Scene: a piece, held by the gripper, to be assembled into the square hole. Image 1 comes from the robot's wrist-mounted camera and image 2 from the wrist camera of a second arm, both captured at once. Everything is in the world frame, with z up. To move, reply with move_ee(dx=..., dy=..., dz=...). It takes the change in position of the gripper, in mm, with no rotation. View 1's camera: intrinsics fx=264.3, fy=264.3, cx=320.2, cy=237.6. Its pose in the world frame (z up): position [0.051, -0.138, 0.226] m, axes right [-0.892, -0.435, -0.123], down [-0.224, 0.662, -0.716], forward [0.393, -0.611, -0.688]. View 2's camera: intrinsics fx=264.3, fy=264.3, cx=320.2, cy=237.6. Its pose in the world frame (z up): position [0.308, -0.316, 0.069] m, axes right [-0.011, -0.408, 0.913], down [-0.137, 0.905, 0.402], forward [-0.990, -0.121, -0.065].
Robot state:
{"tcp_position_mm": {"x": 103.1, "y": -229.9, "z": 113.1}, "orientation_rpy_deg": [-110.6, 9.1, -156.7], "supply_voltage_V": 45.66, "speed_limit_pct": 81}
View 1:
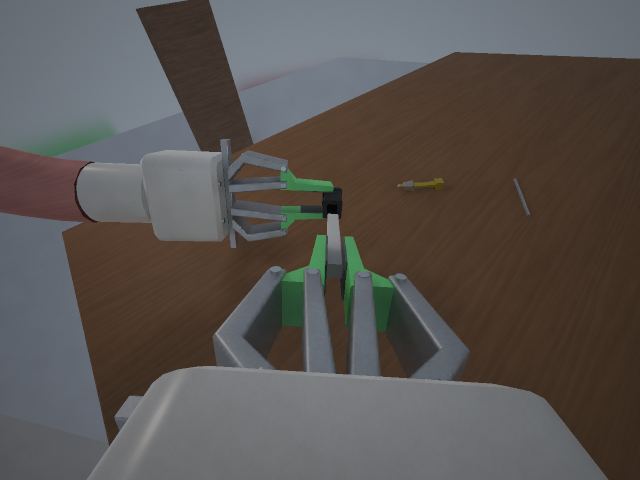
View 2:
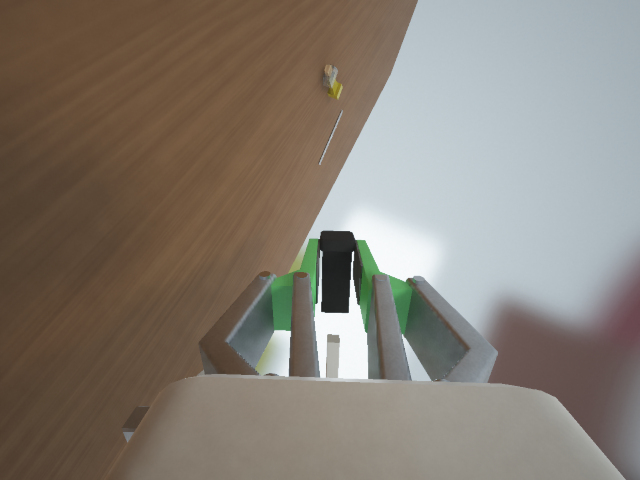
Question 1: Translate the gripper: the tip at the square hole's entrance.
move_ee(dx=10.2, dy=-20.3, dz=-8.4)
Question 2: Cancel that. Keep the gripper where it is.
move_ee(dx=0.0, dy=0.0, dz=0.0)
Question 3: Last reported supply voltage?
45.66 V
